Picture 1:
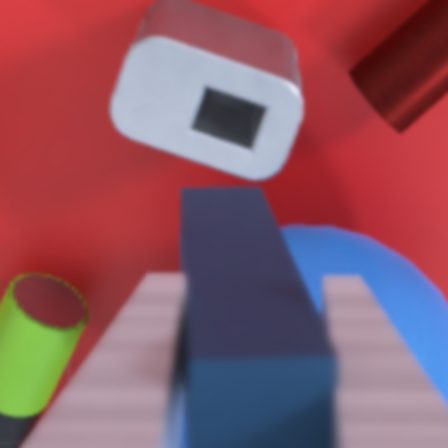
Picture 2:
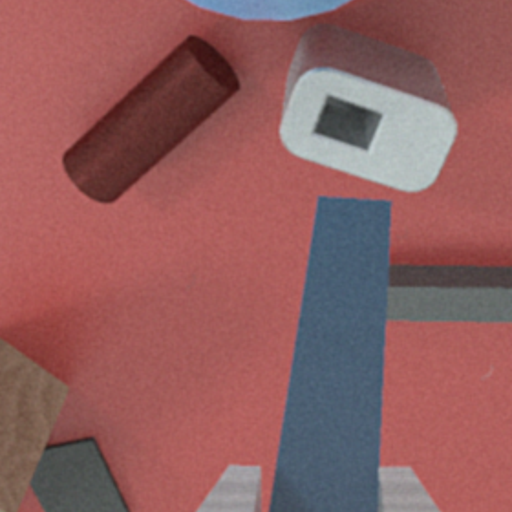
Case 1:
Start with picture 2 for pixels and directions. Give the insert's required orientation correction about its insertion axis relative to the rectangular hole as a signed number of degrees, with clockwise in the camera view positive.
19°
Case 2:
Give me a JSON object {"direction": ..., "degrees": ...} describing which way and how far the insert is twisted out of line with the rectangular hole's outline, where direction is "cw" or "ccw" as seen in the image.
{"direction": "ccw", "degrees": 19}
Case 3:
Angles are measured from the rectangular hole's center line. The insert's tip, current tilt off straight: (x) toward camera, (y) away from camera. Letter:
x
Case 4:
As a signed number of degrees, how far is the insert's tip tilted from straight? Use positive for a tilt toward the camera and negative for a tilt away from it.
+13°
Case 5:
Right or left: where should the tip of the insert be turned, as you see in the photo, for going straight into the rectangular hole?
left
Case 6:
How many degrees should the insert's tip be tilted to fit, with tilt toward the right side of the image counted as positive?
-6°
